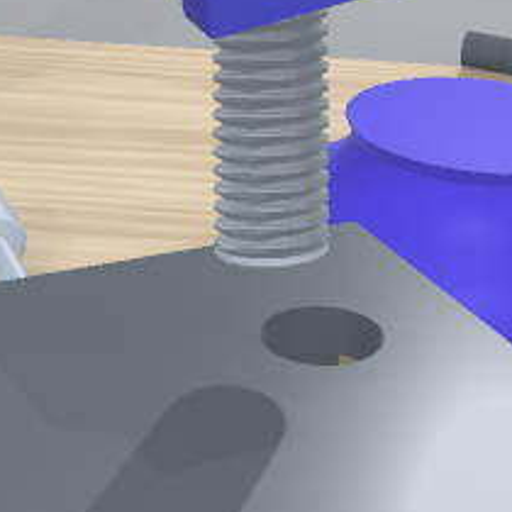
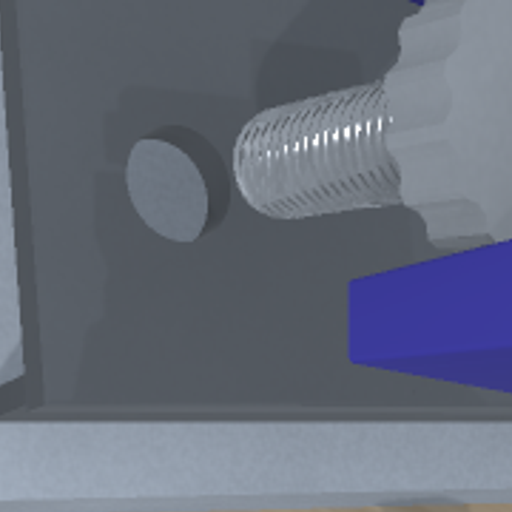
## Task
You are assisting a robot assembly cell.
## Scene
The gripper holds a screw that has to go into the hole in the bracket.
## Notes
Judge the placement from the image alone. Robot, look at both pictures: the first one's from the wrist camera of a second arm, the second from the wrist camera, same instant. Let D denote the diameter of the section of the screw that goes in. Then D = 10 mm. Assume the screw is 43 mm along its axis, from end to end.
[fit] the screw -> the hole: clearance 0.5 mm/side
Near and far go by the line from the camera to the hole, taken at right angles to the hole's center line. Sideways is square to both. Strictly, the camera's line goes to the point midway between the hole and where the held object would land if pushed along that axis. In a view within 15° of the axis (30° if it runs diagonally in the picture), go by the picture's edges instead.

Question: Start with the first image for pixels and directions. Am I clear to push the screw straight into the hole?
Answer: No. Swing the screw's back end 5° right and 9° toward the camera, pivoting on its tip. Shift the screw 4.9 mm right and 2.5 mm away from the camera. Then slide it straight in.
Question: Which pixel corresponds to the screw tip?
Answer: (272, 252)
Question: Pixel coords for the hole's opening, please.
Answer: (322, 334)
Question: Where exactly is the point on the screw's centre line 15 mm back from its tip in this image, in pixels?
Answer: (271, 81)
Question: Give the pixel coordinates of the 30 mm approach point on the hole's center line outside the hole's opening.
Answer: (351, 18)
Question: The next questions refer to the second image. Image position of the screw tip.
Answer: (277, 164)
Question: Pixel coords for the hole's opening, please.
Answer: (179, 183)
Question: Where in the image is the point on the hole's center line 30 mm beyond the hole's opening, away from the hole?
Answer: (349, 83)
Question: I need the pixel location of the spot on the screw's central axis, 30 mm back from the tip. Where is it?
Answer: (474, 126)
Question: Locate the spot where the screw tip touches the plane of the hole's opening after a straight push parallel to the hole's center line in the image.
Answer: (230, 190)
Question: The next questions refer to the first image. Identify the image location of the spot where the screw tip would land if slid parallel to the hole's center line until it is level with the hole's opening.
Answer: (264, 345)
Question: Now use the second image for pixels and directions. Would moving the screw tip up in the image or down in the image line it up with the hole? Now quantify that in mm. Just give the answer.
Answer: Up, 2.9 mm
